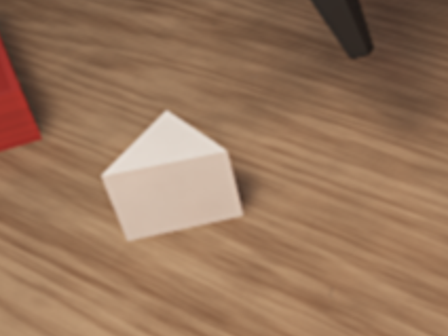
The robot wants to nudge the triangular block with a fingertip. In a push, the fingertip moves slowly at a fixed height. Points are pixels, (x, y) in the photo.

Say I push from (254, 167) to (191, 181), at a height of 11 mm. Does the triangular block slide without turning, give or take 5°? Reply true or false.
false
